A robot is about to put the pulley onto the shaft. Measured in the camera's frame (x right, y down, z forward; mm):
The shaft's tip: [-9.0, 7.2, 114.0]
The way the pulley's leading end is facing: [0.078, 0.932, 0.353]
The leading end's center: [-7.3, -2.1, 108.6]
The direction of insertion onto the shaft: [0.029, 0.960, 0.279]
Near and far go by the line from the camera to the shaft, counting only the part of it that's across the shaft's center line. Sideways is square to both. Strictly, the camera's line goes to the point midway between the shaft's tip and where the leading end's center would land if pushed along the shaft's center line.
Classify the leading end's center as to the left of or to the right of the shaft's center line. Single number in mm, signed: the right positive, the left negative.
2
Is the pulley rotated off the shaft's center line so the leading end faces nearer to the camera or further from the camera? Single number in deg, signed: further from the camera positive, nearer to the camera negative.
4
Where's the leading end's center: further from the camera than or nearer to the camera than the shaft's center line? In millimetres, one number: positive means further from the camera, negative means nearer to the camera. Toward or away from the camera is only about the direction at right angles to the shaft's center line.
-3
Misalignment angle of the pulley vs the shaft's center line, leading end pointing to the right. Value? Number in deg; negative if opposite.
3
